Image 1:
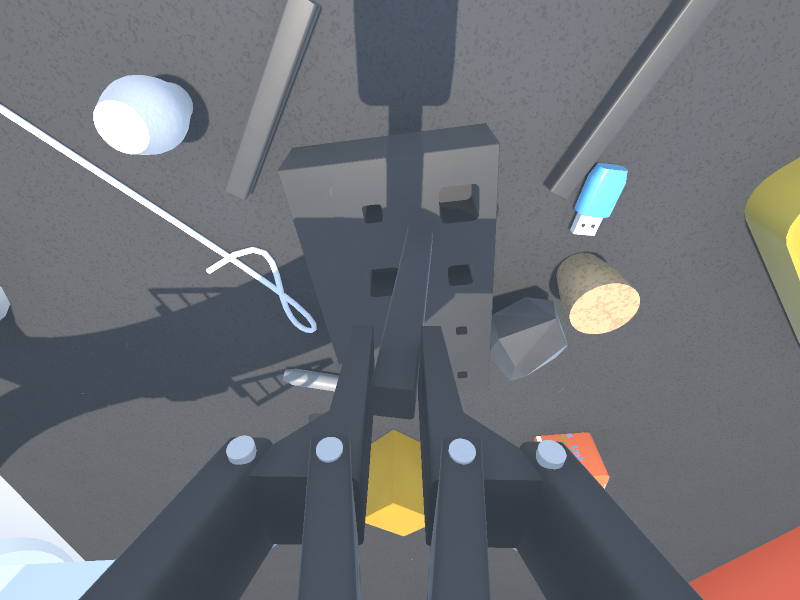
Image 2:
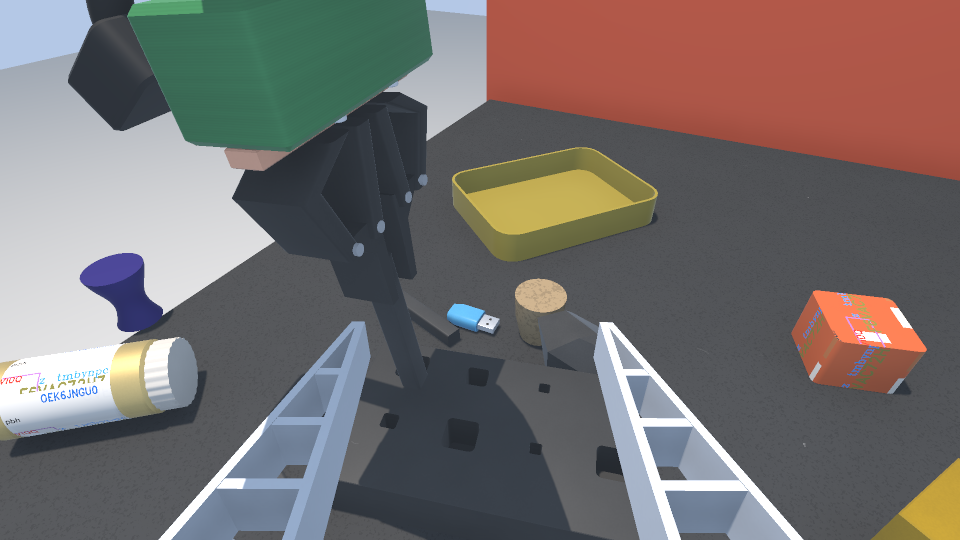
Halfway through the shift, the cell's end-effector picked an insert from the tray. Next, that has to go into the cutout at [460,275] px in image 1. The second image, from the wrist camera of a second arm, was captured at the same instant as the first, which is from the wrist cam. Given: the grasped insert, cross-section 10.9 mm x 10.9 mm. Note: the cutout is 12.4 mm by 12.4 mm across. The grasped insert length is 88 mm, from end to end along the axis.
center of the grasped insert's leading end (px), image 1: (419, 239)
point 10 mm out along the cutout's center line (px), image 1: (463, 287)
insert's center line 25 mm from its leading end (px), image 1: (414, 269)
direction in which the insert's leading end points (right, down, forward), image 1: [0.13, -0.57, 0.81]
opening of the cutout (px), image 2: (477, 376)
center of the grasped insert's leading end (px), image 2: (415, 379)
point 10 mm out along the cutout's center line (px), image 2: (477, 365)
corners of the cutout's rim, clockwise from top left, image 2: (469, 366), (490, 370), (485, 387), (463, 383)
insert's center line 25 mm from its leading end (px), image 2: (405, 351)
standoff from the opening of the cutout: 12 mm
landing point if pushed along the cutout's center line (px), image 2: (416, 393)
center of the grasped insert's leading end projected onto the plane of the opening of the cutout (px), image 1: (418, 226)
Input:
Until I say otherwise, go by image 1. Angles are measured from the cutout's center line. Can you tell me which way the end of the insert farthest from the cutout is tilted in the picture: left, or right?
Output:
Left
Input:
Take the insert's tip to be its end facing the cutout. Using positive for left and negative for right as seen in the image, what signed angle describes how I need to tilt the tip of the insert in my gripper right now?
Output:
6°
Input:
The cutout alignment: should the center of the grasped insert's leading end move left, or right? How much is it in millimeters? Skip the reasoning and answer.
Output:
16 mm right
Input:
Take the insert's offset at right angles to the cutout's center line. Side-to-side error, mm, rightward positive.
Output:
-16 mm
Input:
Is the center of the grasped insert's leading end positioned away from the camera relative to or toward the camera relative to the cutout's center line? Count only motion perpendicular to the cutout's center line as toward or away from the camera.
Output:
toward
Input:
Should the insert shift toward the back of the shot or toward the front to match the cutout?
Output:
Toward the back
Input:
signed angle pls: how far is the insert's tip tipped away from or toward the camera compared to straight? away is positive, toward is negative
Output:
+5°
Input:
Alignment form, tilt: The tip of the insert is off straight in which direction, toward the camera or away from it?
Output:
The tip is off straight by 5° away from the camera.
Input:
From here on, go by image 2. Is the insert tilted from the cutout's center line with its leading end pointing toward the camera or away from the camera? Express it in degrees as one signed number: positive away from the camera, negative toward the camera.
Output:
5
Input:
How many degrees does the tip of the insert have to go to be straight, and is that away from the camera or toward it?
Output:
5°, toward the camera
